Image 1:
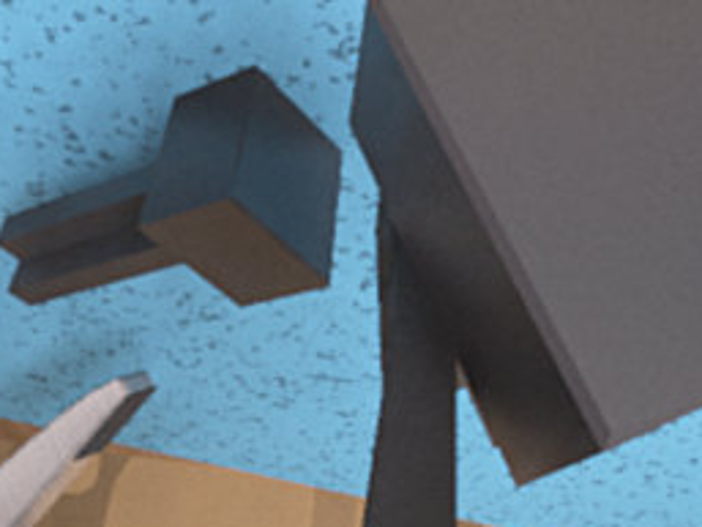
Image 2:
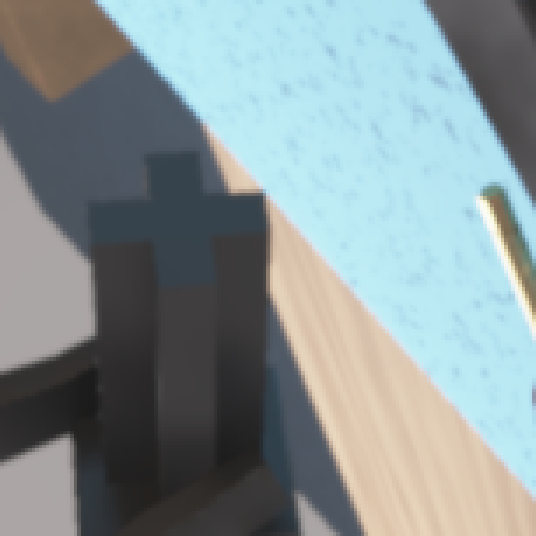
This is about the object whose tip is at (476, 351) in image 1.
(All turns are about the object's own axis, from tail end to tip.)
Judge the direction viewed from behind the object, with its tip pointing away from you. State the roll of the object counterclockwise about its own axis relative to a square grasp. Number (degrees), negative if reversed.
+19.5
